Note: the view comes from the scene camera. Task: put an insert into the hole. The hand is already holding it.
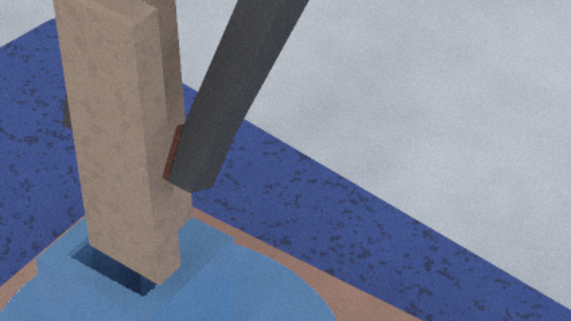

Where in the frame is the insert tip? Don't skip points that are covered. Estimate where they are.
[154, 240]
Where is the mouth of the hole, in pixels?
[135, 248]
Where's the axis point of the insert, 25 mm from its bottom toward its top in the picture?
[146, 173]
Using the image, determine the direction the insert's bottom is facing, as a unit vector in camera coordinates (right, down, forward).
[0.08, 0.73, 0.68]
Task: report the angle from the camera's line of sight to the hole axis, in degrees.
46.4
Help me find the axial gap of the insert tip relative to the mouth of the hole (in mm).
6.5
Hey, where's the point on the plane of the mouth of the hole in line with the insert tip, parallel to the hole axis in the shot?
[154, 258]
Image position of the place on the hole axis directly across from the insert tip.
[135, 230]
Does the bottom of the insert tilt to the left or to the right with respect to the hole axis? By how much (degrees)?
3.0° right
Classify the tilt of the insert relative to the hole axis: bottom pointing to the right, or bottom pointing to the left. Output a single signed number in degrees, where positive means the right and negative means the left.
3.0
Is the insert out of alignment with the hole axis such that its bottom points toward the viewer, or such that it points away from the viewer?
Away
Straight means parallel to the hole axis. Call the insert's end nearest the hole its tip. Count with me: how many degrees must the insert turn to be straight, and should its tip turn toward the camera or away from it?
3.6 degrees, toward the camera.
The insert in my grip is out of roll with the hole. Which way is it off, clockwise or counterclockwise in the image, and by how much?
Clockwise, by 2.2°.
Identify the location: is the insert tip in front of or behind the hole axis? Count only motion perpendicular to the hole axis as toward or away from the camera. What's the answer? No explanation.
In front
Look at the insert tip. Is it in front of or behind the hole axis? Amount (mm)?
4.1 mm in front
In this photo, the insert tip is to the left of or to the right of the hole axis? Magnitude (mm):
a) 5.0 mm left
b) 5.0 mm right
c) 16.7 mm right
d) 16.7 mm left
b
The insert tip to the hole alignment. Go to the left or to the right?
Left
